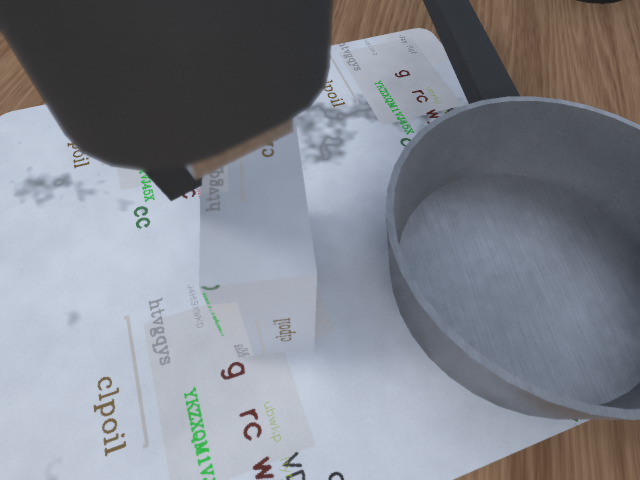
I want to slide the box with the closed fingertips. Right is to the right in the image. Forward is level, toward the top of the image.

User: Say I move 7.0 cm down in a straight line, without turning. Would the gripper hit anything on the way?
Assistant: Yes.
